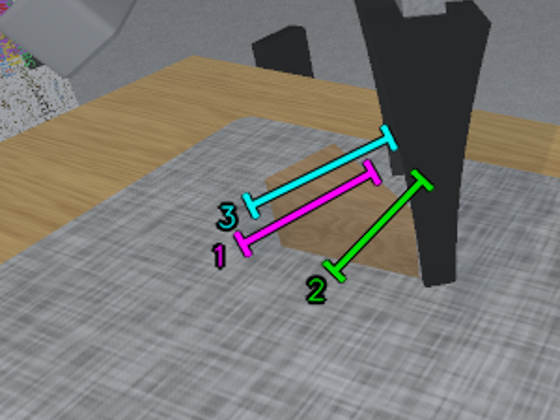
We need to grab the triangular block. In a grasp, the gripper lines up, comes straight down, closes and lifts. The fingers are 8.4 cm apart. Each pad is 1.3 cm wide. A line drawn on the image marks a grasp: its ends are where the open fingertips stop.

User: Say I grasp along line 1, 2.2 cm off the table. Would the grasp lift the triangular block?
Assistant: Yes.
